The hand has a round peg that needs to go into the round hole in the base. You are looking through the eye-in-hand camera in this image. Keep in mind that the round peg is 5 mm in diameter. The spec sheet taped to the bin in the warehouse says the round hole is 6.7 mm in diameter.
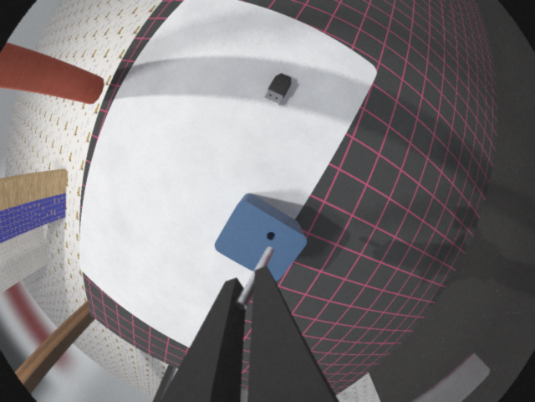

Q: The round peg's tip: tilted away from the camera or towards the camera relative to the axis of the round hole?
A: Towards
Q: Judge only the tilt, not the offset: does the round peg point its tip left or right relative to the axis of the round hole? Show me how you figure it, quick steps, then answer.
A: Tip at (270, 249)
30 mm back along its center line: (252, 284)
If it were straight, that would be at (270, 278)
The difference has a component of 19.0 px left
At about 2.18 px/mm, that's 19.0 / 2.18 = 8.7 mm
Its tail end leans asin(8.7 / 30) = 17° that way, so its tip points right
So: Right
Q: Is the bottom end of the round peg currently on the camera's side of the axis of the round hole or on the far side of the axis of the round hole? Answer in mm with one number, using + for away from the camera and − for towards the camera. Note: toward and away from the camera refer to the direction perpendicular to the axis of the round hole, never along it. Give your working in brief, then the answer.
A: Tip at (270, 249), round hole at (271, 236)
Gap along the axis ≈ 28.3 mm
Pushed straight in, it lands at (269, 233)
Its miss has a component of 3.1 px towards the camera
Scale that way ≈ 1.27 px/mm
Offset = 3.1 / 1.27 = 2.4 mm
So: -2.4
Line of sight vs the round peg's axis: 38 degrees
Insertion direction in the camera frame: [0.00, -0.19, 0.98]
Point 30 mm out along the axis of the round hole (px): (271, 254)
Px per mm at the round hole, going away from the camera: 1.3
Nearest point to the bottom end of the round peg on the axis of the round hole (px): (271, 253)
